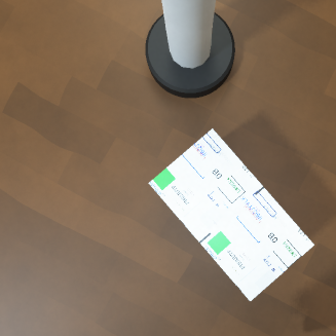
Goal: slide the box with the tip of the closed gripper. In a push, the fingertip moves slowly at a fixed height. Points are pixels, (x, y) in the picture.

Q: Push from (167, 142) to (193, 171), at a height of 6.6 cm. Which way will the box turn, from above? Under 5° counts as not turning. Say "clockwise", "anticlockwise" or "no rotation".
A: no rotation
